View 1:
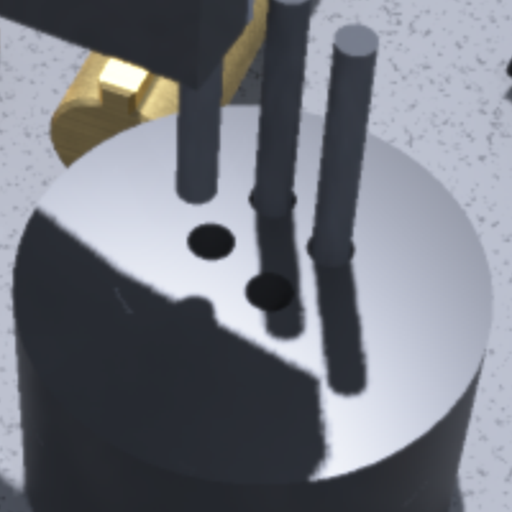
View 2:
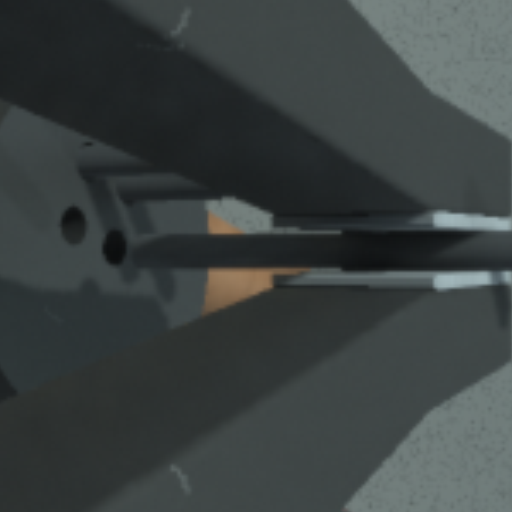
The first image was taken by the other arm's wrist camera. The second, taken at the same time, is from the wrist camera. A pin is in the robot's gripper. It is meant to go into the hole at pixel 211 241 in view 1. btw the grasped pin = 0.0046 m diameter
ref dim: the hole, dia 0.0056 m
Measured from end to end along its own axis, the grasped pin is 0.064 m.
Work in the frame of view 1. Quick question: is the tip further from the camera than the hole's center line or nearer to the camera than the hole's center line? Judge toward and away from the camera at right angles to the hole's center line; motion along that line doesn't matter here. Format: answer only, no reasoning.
nearer
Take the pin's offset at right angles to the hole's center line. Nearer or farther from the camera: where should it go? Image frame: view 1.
farther
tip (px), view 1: (196, 188)
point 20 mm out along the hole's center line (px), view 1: (217, 123)
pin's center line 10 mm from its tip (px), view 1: (198, 126)
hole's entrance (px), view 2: (73, 225)
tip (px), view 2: (141, 251)
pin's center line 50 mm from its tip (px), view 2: (493, 250)
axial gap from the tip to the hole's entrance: 12.9 mm
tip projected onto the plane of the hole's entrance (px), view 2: (72, 251)
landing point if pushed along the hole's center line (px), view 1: (193, 262)
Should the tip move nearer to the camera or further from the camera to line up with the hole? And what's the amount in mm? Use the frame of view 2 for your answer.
further, 0.3 mm
